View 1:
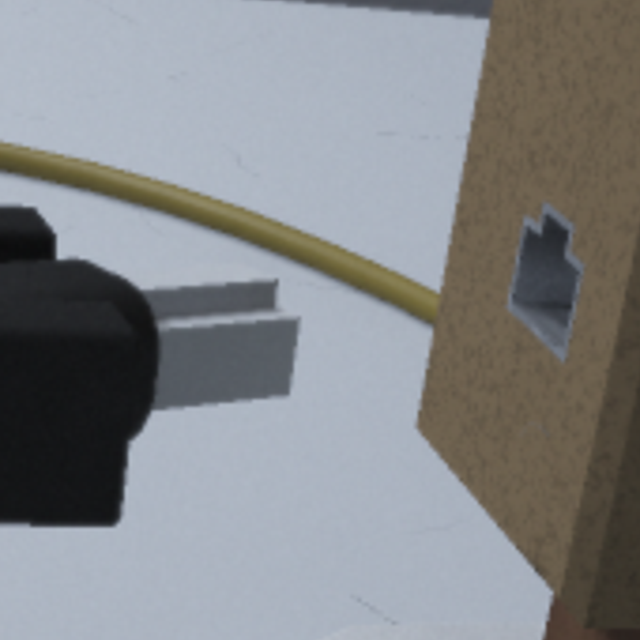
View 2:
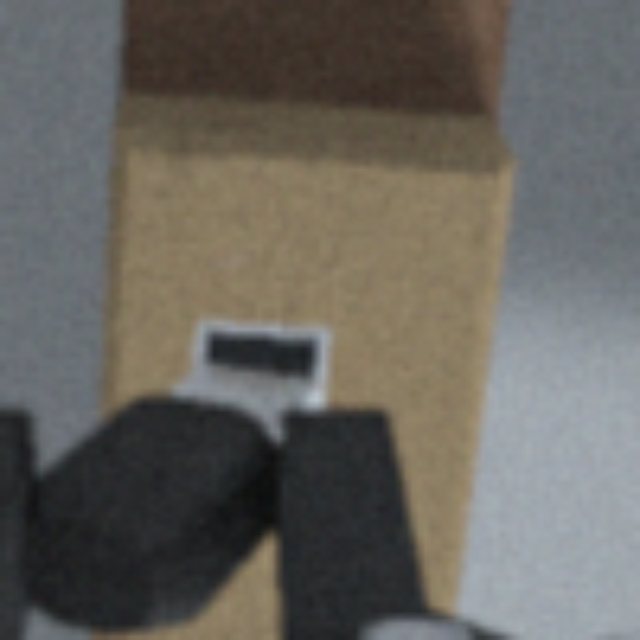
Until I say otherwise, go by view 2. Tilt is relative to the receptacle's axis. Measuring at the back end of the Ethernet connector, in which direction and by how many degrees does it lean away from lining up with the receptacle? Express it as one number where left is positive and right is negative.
+21°

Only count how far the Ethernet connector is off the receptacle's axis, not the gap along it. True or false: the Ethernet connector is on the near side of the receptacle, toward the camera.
True
